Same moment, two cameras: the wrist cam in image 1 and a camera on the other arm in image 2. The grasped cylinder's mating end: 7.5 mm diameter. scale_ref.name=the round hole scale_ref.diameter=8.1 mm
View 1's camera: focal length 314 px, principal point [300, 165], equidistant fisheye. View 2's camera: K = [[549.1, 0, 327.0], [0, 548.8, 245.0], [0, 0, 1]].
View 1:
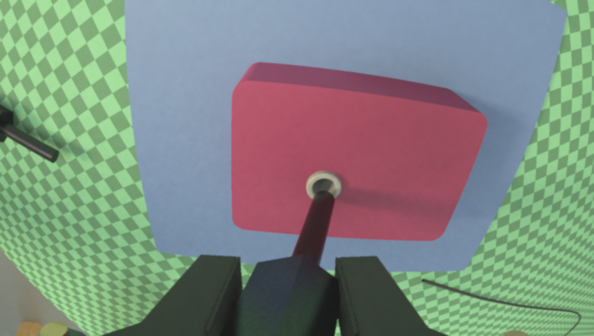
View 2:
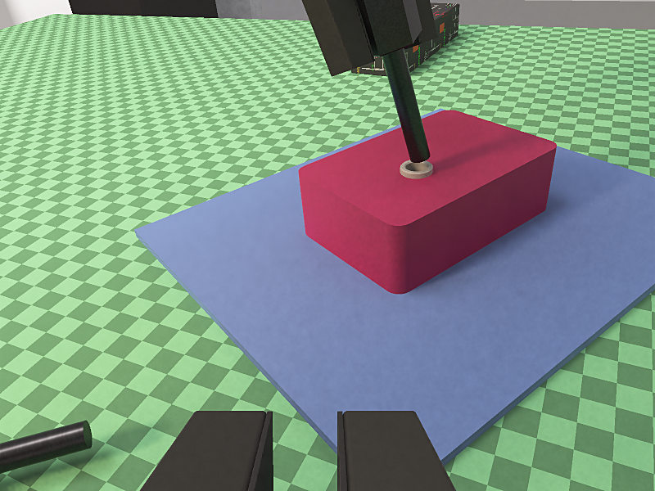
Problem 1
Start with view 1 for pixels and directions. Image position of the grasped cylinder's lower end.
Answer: [324, 200]
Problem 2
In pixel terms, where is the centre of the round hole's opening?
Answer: [324, 189]
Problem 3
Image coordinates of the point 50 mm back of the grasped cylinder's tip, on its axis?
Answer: [290, 309]
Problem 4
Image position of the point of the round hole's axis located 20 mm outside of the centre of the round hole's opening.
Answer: [328, 227]
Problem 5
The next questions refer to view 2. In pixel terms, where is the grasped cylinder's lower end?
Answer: [420, 157]
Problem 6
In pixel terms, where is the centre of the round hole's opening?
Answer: [416, 165]
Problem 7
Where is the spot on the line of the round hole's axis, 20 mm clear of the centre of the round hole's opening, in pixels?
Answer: [417, 115]
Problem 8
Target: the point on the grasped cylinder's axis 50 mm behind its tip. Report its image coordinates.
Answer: [385, 23]
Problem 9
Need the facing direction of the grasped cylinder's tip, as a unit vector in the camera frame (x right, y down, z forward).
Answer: [0.32, 0.76, 0.56]
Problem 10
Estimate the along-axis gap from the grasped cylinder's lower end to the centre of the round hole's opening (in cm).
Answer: 0.4 cm
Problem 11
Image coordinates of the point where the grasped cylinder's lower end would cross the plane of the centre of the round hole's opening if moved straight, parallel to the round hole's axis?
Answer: [420, 167]
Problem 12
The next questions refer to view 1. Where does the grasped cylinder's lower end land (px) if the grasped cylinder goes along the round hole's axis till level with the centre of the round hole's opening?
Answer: [323, 193]
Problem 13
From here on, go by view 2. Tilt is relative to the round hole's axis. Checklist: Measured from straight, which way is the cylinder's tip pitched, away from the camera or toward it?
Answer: The tip is pitched 4° away from the camera.
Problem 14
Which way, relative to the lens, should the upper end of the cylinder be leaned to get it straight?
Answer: Away from the lens
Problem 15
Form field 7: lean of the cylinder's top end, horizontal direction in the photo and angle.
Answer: Left, 14°
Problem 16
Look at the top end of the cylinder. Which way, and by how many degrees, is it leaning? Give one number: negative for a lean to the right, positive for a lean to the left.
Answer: +14°
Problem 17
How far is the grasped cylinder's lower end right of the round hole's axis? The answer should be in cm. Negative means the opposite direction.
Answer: 0.1
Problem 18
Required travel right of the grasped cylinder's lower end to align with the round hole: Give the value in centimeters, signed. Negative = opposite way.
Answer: -0.1
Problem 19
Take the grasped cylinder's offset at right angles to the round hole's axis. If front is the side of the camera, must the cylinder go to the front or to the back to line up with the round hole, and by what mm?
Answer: To the back, 1 mm.
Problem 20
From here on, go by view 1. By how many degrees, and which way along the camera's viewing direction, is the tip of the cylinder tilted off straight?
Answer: 10° away from the camera
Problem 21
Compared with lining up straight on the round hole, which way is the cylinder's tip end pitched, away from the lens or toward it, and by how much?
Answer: Away from the lens, 10°
